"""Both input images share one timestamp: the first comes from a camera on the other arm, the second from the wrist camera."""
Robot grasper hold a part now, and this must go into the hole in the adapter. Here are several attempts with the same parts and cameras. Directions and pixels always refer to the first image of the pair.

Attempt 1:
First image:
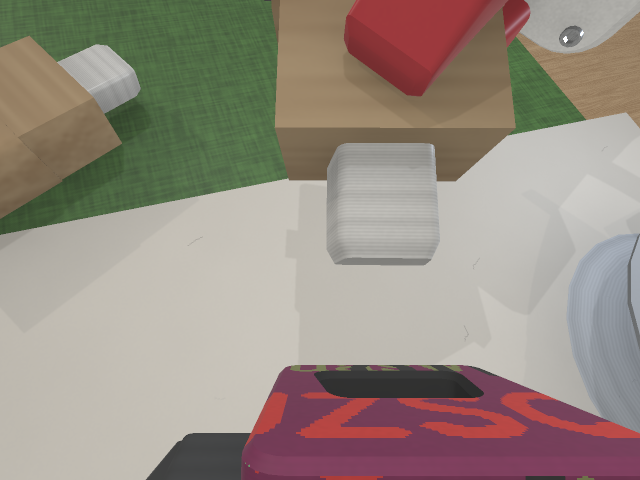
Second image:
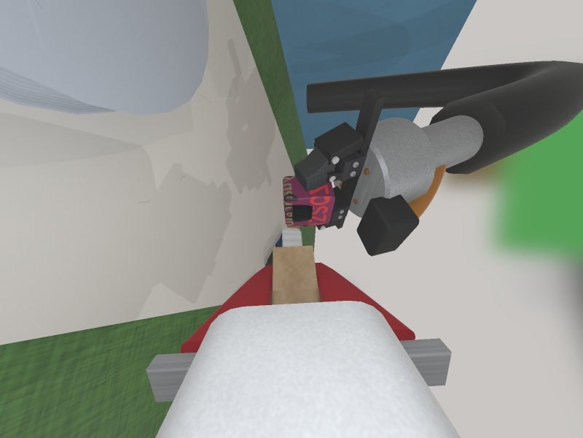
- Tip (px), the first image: (383, 261)
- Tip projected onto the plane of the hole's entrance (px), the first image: (387, 368)
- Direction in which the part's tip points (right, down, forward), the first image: [-0.02, 0.98, -0.19]

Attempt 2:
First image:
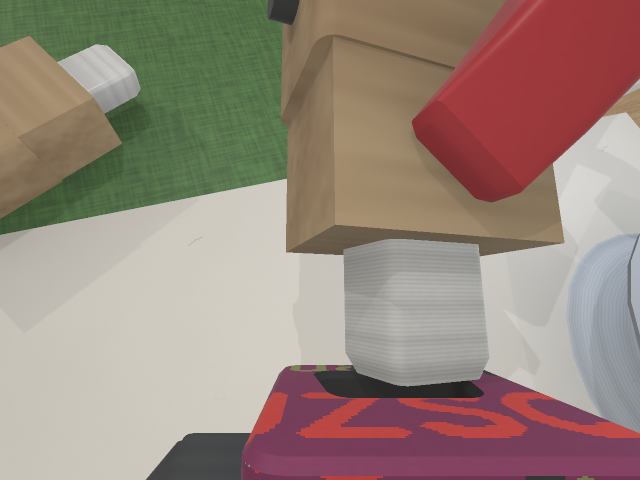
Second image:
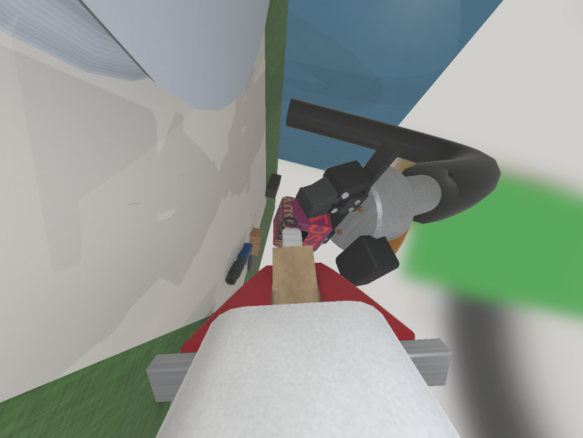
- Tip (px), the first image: (420, 374)
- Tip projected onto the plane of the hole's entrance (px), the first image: (420, 375)
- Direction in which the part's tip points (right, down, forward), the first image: [0.00, 0.98, -0.19]

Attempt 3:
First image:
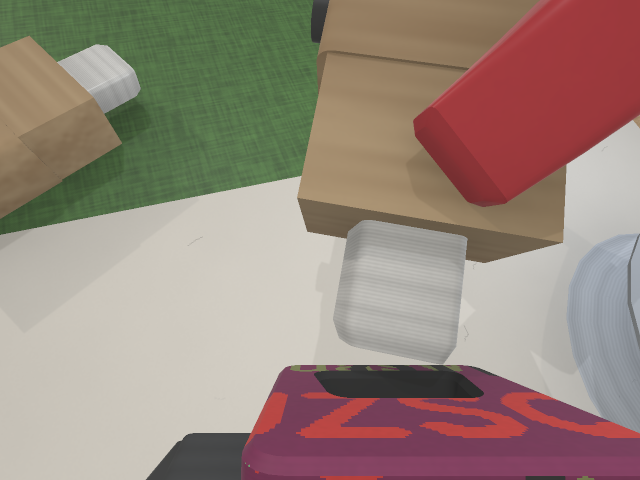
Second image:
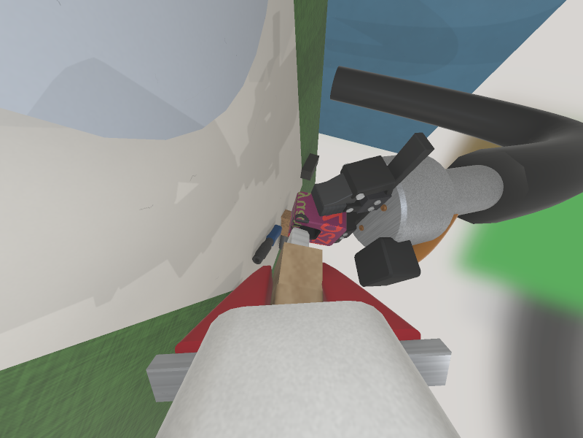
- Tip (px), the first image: (390, 350)
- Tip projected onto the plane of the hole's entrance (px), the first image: (391, 371)
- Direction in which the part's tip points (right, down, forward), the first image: [-0.19, 0.96, -0.19]
